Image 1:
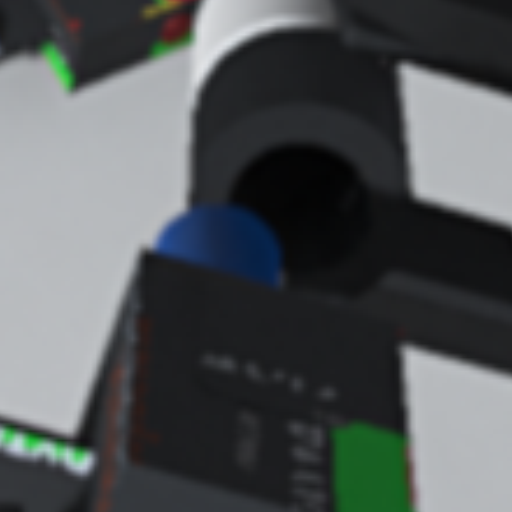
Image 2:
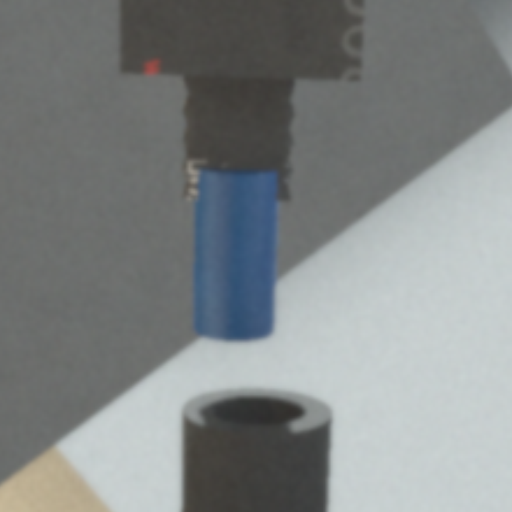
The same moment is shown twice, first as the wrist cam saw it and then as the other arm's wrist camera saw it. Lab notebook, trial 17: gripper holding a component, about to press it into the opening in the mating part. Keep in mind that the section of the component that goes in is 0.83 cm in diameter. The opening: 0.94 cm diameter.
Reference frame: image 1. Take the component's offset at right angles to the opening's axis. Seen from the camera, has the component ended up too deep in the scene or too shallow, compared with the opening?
Too deep

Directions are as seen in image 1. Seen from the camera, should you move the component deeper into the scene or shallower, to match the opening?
Shallower

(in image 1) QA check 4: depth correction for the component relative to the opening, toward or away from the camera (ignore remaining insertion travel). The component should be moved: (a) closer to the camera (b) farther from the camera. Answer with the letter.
a

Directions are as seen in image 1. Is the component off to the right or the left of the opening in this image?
The left
